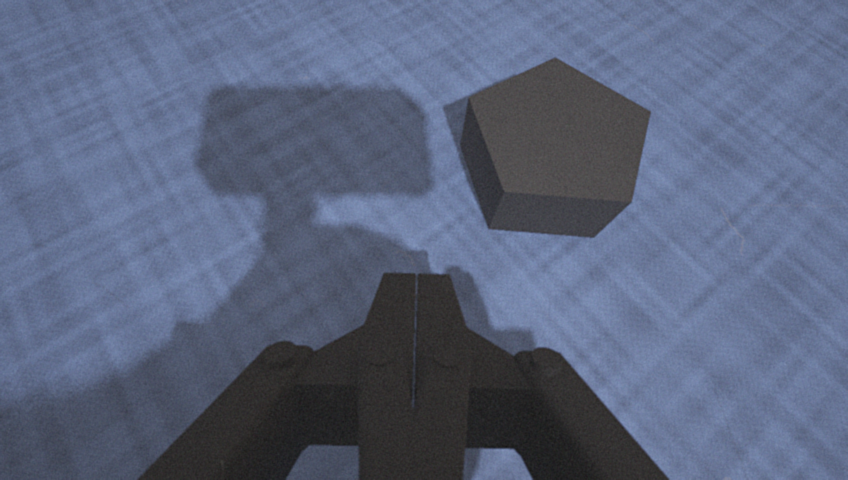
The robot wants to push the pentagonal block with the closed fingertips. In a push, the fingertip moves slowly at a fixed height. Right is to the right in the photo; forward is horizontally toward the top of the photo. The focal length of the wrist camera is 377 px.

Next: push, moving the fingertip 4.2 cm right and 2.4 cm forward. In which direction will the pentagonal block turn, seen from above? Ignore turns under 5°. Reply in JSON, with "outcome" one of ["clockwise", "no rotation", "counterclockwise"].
{"outcome": "counterclockwise"}

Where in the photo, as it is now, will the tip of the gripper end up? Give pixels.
(580, 209)
